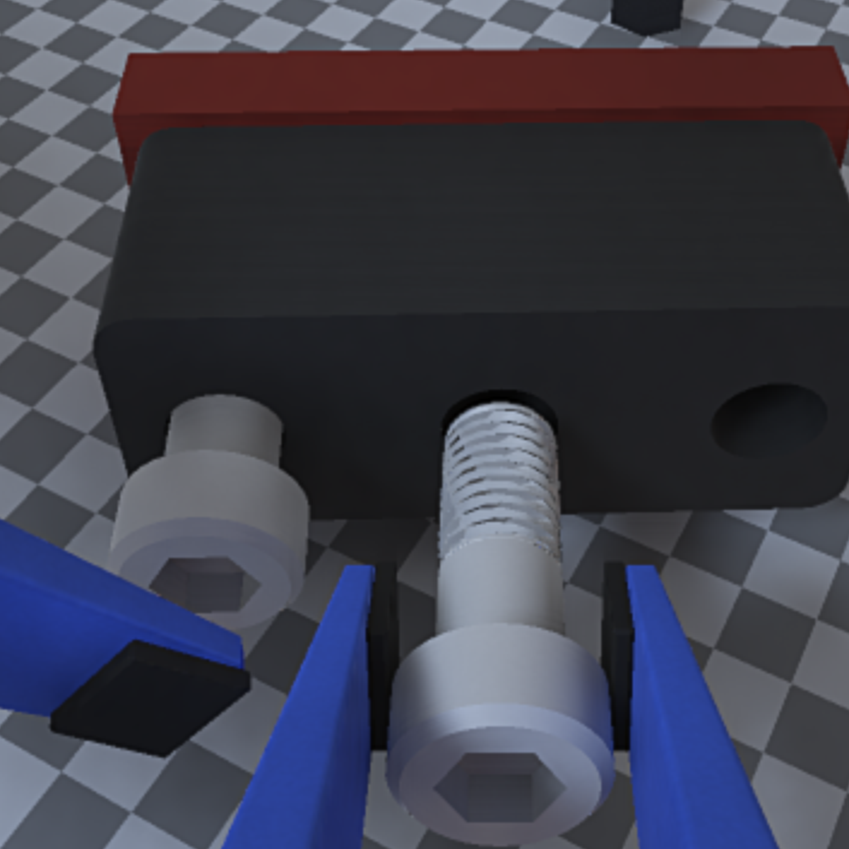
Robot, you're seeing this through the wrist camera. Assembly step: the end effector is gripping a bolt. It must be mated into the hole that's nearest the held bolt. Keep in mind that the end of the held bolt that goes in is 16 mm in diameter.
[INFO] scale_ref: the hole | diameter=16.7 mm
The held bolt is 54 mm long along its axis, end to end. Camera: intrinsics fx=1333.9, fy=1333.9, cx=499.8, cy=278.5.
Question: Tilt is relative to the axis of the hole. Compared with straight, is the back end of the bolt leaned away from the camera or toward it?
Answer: Toward the camera

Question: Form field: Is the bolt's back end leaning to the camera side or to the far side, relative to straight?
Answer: The back end leans 9° to the camera side.

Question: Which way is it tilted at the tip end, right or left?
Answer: right

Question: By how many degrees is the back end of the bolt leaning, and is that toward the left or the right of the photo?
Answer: 2°, toward the left.

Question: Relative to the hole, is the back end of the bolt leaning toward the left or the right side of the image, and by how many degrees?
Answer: Toward the left side, 2 degrees
